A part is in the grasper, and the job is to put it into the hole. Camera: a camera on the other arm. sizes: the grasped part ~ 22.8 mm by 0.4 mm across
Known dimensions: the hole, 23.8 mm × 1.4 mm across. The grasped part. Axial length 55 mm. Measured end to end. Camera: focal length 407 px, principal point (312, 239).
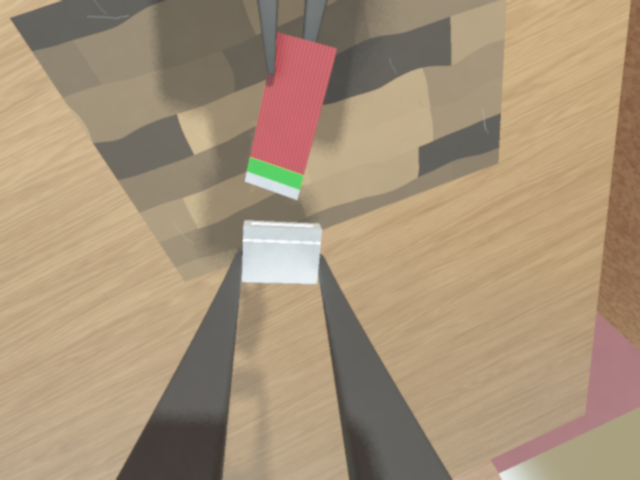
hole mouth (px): (282, 225)
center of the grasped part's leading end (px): (270, 190)
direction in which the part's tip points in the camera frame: [-0.26, 0.89, 0.37]
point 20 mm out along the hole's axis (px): (285, 174)
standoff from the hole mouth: 12.3 mm
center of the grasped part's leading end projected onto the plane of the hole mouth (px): (269, 220)
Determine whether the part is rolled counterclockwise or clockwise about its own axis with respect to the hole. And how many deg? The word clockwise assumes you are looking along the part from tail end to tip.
clockwise, 23°
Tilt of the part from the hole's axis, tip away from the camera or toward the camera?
away
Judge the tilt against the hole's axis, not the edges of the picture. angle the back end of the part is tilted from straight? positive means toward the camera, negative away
+3°
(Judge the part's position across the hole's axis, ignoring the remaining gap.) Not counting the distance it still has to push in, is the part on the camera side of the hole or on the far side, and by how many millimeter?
On the far side, 5.2 mm.
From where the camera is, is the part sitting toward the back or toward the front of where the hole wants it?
back
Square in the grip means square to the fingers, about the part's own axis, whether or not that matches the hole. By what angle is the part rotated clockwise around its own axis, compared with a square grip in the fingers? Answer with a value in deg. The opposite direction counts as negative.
24
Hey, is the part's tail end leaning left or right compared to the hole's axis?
right
